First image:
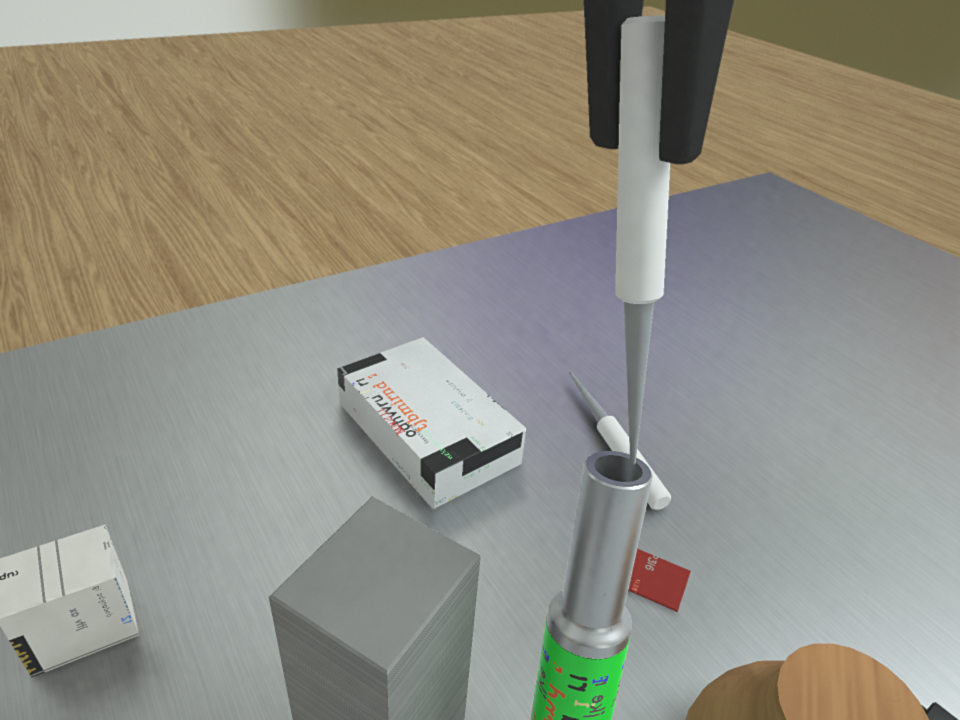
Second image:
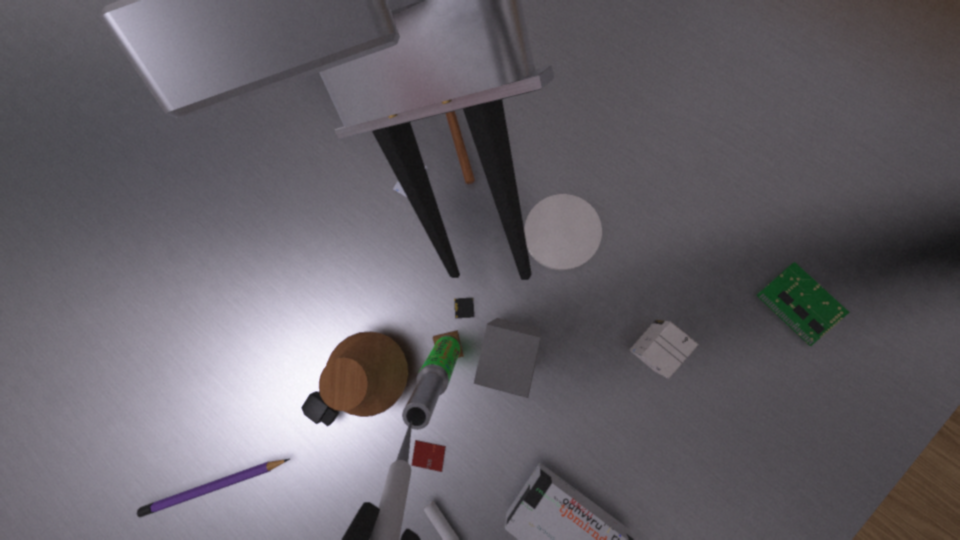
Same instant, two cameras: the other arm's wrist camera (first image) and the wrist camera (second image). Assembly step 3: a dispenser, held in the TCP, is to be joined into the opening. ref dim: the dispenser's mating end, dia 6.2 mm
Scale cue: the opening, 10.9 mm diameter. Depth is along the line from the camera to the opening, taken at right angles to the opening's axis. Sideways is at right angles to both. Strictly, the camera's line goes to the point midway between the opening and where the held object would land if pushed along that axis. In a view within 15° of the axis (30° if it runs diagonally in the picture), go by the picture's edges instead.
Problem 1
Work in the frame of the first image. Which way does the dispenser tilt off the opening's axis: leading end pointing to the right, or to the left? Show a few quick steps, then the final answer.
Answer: Leading end at (632, 463)
50 mm back along its center line: (640, 245)
If it were straight, that would be at (676, 248)
The difference has a component of 35.0 px to the left
At about 5.15 px/mm, that's 35.0 / 5.15 = 6.8 mm
Its rear end leans asin(6.8 / 50) = 8° that way, so its leading end points to the right
Final answer: Right
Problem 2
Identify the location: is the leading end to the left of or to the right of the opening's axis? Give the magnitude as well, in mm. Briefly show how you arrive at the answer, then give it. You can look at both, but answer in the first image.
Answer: Leading end at (632, 463), opening at (618, 468)
Gap along the axis ≈ 0.2 mm
Pushed straight in, it lands at (632, 464)
Its miss has a component of 13.3 px to the right
Scale that way ≈ 4.54 px/mm
Offset = 13.3 / 4.54 = 2.9 mm
Final answer: 2.9 mm right
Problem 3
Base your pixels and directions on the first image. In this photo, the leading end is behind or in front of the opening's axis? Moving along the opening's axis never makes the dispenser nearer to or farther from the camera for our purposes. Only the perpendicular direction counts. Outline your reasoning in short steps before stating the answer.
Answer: The first image: leading end at (632, 463), opening at (618, 468)
The second image: leading end at (411, 422), opening at (416, 416)
Let g be the gap along the axis, d the offset away from the first image's camera, and s the offset to the right in the first image
s ≈ 2.9 mm
In the first image it looks 1.8 mm out along the axis: 0.86 g + 0.52 d - 0.01 s = 1.8
In the second image it looks -1.2 mm across the axis (right is positive): 0.46 d - 0.89 s = -1.2
Solving: g = 0.3 mm, d = 3.0 mm
Final answer: Behind
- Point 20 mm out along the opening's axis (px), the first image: (633, 388)
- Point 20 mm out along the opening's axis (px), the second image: (406, 437)
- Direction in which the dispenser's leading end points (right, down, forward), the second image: [-0.06, -0.10, 0.99]
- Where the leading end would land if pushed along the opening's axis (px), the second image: (411, 421)
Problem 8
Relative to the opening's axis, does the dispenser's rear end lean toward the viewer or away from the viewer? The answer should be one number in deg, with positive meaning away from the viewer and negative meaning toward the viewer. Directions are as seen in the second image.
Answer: -4
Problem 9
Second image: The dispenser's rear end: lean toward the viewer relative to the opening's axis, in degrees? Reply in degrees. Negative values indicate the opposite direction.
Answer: 4
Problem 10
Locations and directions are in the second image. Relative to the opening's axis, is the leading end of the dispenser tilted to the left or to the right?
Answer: Left
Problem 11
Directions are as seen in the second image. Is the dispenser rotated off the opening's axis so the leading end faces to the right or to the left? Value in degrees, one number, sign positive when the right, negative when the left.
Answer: -7
